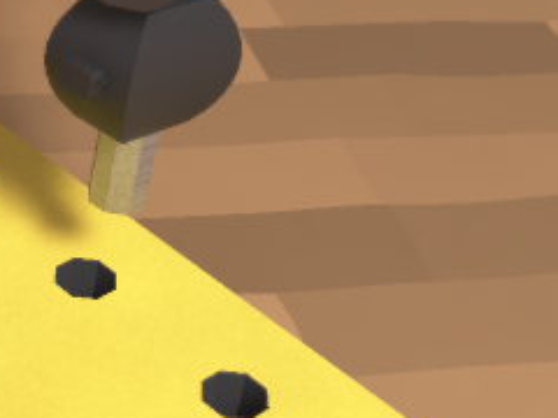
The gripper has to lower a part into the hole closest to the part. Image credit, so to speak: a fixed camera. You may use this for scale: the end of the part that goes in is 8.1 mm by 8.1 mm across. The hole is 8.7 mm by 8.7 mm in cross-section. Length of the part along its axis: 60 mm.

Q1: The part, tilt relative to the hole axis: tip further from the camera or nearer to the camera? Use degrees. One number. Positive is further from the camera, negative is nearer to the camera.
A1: -6.8
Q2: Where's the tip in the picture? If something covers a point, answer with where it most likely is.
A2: (115, 200)
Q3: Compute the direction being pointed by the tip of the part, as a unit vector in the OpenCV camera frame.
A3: [-0.10, 0.85, 0.51]
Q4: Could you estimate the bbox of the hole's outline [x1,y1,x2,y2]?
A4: [56, 258, 114, 297]
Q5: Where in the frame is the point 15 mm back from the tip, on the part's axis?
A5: (133, 109)
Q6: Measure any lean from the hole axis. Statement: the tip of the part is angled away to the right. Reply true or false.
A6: false
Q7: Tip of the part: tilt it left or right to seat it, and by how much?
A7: Right by 2.1°
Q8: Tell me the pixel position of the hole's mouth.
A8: (85, 278)
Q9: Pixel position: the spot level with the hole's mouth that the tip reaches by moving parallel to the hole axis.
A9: (103, 277)
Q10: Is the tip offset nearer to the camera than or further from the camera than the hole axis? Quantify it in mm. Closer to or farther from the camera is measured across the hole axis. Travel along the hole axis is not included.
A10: 1 mm further
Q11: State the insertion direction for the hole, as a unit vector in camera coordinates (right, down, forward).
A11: [-0.04, 0.79, 0.61]
